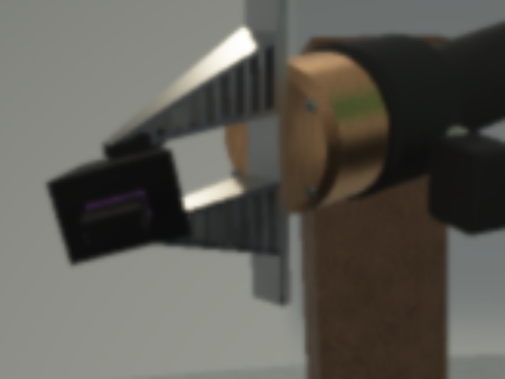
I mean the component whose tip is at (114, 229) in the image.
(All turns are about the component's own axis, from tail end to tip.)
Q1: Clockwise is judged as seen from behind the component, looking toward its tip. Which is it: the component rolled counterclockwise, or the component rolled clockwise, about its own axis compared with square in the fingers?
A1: clockwise
